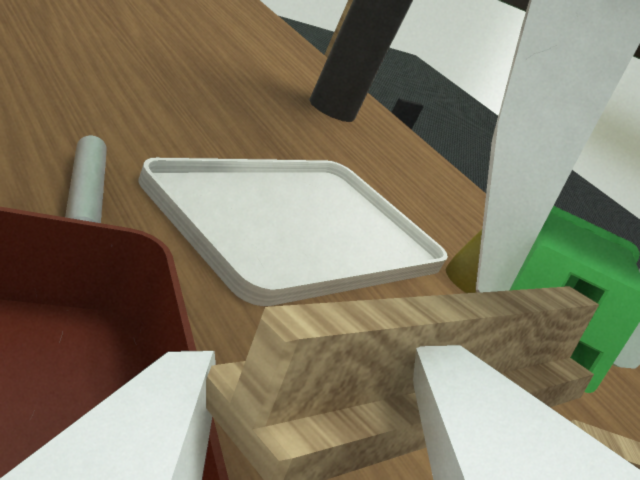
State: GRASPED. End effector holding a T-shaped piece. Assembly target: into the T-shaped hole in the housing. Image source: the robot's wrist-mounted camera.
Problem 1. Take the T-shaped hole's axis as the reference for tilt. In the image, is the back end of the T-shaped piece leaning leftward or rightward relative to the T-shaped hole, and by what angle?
Leftward, 26.1°
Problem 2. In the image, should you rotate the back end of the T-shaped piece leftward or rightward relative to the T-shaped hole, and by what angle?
Rightward, 26.1°
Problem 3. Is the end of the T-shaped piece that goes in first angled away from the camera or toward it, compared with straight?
away
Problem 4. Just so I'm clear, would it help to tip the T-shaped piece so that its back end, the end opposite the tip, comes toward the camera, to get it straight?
No
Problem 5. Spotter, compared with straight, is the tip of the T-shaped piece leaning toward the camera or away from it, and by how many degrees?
Away from the camera, 14.9°
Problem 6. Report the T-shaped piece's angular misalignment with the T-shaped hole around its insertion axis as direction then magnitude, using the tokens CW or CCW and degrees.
CCW 2.5
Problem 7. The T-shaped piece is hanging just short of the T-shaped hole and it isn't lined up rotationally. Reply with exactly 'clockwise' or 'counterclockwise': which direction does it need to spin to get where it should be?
clockwise
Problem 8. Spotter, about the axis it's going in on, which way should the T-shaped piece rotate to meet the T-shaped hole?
Clockwise
